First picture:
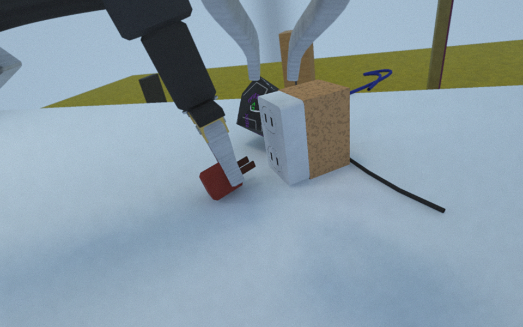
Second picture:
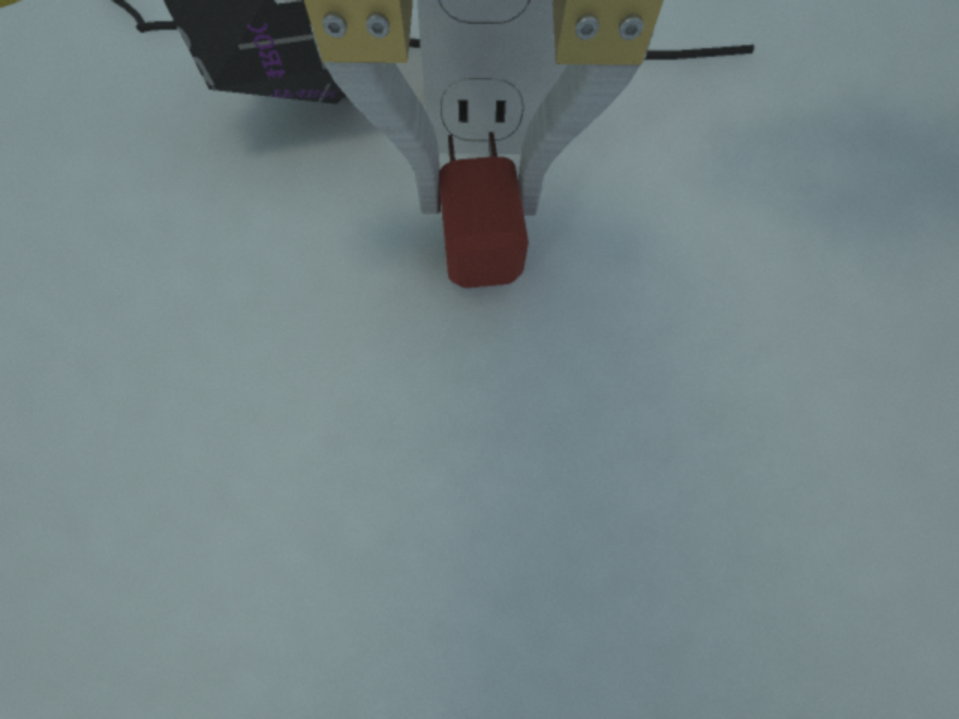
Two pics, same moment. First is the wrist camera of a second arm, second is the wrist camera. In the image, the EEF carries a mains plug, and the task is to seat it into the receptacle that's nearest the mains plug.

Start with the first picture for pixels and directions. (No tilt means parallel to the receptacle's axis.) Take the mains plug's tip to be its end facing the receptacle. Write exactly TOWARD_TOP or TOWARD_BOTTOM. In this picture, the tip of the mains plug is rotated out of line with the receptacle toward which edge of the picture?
TOWARD_TOP
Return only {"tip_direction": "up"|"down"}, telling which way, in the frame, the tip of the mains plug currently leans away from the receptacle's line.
{"tip_direction": "up"}
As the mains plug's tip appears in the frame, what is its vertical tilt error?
Tip tilted up
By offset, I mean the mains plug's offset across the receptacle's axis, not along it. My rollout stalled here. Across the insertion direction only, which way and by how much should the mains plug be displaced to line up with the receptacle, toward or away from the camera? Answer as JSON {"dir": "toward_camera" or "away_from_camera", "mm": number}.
{"dir": "toward_camera", "mm": 1}
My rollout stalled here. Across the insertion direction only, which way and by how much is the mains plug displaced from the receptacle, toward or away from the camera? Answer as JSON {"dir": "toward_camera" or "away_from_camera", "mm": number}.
{"dir": "away_from_camera", "mm": 1}
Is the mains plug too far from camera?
Yes
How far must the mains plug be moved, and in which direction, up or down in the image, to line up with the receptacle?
5 mm down
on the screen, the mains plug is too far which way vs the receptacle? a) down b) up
b
